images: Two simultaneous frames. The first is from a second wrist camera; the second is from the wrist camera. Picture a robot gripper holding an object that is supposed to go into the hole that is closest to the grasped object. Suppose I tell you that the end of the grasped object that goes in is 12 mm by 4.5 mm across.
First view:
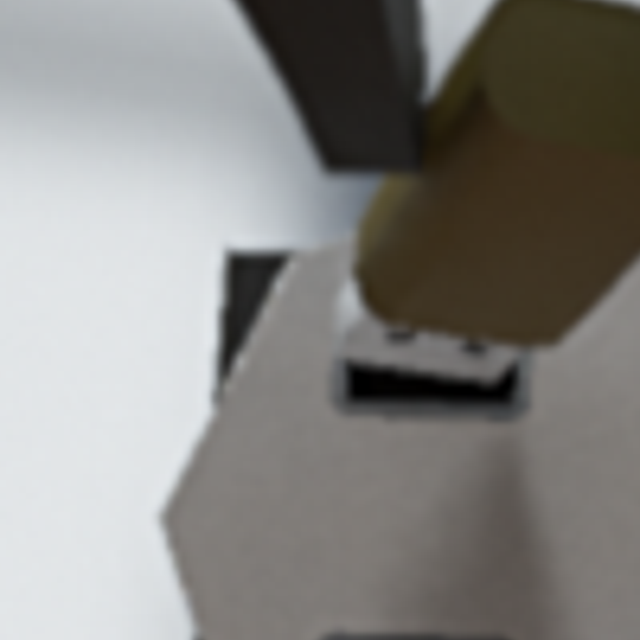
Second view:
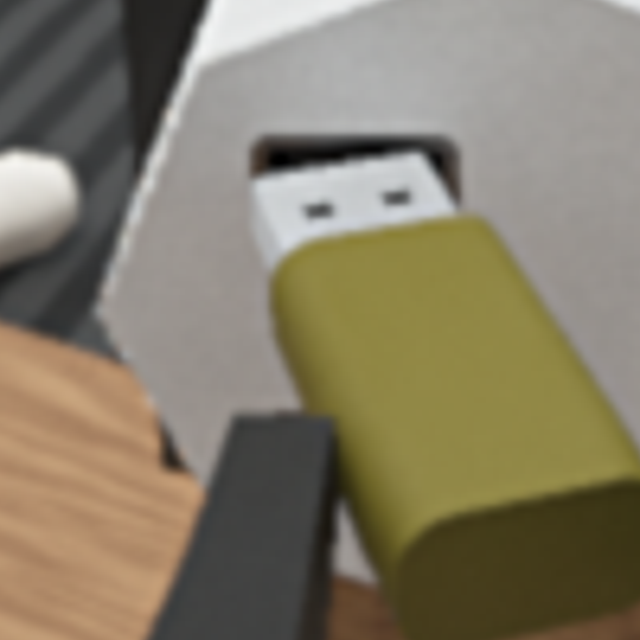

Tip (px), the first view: (416, 341)
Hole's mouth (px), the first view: (431, 372)
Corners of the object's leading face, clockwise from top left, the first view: (336, 298), (497, 324), (495, 382), (332, 358)
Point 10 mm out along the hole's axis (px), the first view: (422, 319)
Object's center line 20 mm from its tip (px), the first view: (502, 228)
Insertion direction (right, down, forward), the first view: [0.01, 0.22, 0.97]
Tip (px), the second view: (337, 193)
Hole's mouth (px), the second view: (355, 179)
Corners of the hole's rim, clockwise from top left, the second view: (264, 147), (444, 148), (444, 211), (268, 209)
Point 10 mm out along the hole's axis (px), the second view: (344, 254)
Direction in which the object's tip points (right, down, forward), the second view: [-0.31, -0.41, 0.86]
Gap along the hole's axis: 0.004 m
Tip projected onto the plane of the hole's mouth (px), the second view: (342, 167)
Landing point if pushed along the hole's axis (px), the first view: (419, 359)

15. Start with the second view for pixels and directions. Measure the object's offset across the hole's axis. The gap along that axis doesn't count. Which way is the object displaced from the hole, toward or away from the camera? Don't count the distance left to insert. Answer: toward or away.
toward

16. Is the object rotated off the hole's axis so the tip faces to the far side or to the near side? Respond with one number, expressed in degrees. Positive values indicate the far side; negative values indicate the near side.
3

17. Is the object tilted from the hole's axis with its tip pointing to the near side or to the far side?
Far side

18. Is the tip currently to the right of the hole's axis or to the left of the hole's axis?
Left

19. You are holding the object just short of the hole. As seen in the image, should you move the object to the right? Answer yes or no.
Yes

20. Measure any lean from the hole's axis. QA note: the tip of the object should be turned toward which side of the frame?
Right

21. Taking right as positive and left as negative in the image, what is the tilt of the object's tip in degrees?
-19°
